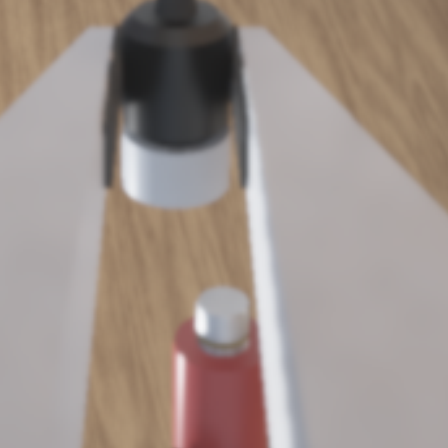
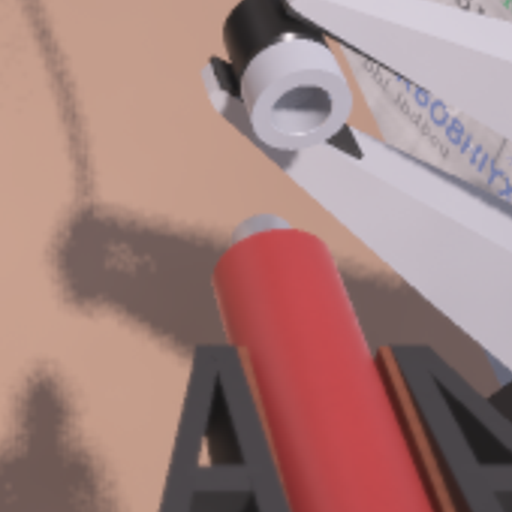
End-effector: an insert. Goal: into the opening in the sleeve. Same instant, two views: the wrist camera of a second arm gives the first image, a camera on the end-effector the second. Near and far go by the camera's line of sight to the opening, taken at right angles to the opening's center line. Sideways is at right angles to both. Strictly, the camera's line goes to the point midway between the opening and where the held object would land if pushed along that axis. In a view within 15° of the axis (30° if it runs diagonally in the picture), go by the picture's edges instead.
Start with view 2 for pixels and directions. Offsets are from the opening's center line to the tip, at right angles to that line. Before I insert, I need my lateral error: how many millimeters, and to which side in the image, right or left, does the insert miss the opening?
11 mm, left
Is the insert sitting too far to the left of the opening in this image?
Yes
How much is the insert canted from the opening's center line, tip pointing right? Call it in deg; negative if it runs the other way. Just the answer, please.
0
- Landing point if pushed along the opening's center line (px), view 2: (222, 119)
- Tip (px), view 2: (260, 235)
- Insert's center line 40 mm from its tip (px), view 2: (346, 501)
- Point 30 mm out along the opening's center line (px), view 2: (360, 252)
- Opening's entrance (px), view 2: (301, 110)
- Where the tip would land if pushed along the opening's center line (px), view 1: (225, 148)
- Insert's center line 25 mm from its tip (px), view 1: (221, 439)
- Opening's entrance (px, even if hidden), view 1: (176, 180)
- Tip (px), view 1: (223, 301)
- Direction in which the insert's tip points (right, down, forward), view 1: [0.00, -0.93, -0.37]
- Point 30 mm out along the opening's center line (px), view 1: (176, 367)
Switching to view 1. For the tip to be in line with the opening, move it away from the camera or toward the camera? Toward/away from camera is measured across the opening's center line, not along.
Toward
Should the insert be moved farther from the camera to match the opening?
No
